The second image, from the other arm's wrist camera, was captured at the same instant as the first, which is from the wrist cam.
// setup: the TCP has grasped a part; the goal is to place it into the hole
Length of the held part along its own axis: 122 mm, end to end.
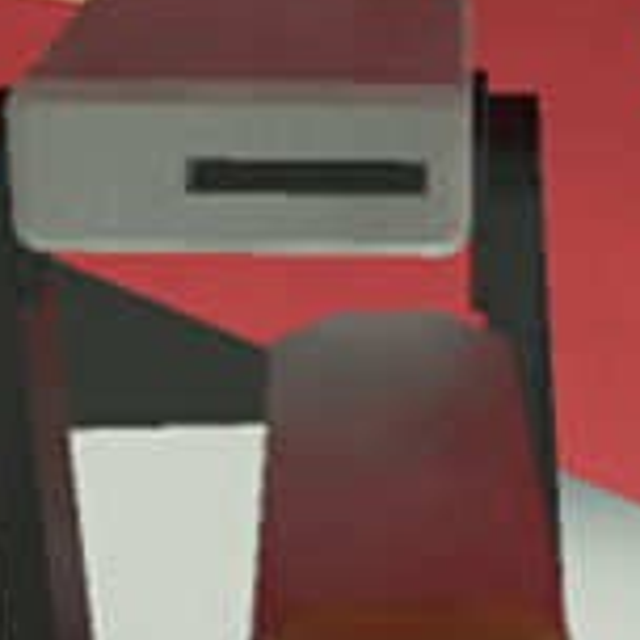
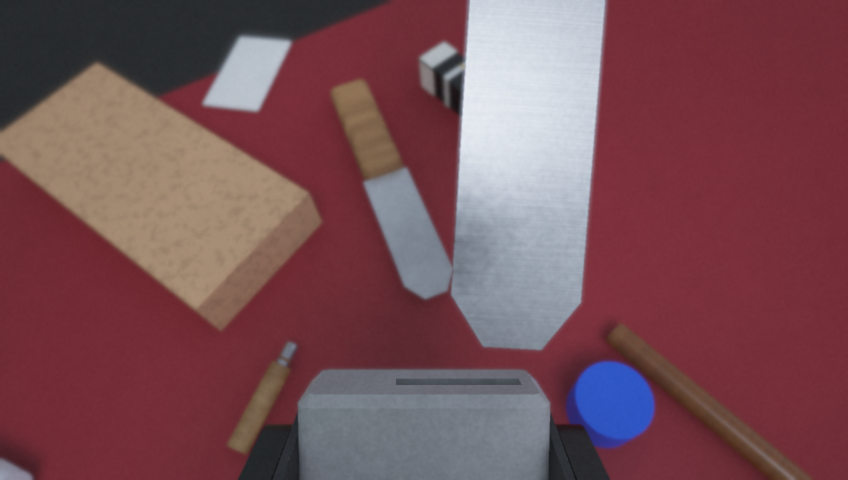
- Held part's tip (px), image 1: (387, 314)

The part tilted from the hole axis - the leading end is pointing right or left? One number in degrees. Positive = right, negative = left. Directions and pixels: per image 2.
-3

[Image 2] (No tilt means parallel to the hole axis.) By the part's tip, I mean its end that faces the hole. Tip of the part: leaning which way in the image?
Left
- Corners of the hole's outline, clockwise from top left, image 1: (183, 158), (427, 161), (426, 196), (184, 193)
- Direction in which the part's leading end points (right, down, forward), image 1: [-0.05, -0.35, 0.94]
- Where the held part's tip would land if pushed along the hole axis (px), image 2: (511, 402)

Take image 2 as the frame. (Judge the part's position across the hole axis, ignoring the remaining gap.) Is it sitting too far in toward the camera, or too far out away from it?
Too far in toward the camera

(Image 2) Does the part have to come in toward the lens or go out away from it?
out
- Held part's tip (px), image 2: (511, 347)

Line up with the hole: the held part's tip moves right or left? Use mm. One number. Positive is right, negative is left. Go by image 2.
-9.0

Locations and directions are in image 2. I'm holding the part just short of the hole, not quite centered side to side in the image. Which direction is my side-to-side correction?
Leftward.
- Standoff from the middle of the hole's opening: 9.0 mm
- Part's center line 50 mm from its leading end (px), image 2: (534, 26)
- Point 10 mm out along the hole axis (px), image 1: (297, 209)
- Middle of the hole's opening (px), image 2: (457, 381)
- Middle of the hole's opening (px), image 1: (305, 177)
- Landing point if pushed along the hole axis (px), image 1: (391, 281)
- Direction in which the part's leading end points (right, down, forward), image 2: [-0.06, 1.00, 0.07]
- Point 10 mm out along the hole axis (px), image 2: (458, 326)
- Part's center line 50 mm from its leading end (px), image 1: (404, 567)
